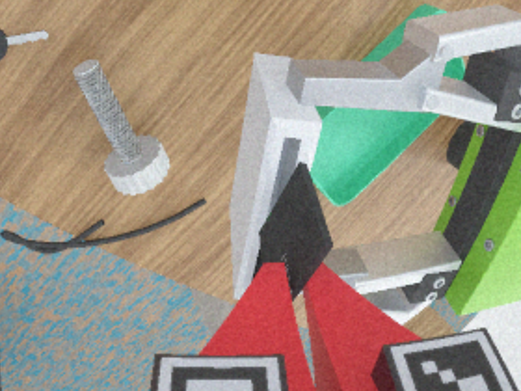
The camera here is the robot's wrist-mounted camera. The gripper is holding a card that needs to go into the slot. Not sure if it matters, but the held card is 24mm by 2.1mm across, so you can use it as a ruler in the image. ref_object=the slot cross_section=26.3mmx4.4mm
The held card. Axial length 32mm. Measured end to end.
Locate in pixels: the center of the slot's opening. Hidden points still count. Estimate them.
[283, 182]

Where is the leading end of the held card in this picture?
[281, 199]

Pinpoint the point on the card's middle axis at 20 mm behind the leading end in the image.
[291, 249]

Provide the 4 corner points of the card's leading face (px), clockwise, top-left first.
[299, 160], [306, 163], [265, 234], [258, 231]

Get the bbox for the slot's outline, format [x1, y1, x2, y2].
[265, 137, 301, 222]

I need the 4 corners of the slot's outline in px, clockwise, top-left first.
[284, 137], [301, 138], [281, 222], [265, 221]

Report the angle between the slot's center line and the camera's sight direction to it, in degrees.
35

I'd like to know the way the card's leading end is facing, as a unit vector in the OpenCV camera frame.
[0.00, -0.37, 0.93]

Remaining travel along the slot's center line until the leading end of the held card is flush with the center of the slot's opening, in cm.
0.16 cm

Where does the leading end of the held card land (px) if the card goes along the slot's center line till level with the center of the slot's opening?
[281, 195]

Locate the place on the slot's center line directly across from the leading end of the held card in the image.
[283, 186]

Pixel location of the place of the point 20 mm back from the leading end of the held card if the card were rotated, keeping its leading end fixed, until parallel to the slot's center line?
[292, 251]

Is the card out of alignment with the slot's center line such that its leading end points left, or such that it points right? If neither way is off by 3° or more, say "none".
none

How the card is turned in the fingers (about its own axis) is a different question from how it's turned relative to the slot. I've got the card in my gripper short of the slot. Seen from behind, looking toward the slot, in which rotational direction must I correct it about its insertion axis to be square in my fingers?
Counter-clockwise

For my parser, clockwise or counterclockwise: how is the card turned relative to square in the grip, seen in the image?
clockwise

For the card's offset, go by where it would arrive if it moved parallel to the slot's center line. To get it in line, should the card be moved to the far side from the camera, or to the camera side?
To the camera side, 4.1 mm.

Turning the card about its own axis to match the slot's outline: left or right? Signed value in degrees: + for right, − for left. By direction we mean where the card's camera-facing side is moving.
-16

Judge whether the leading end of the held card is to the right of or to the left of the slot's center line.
Left

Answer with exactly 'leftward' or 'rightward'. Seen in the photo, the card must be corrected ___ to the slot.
rightward

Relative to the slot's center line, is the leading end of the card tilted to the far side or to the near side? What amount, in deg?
2° to the far side

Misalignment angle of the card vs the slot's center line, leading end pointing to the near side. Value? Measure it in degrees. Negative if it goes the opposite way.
-2

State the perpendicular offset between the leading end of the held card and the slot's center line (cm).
0.42
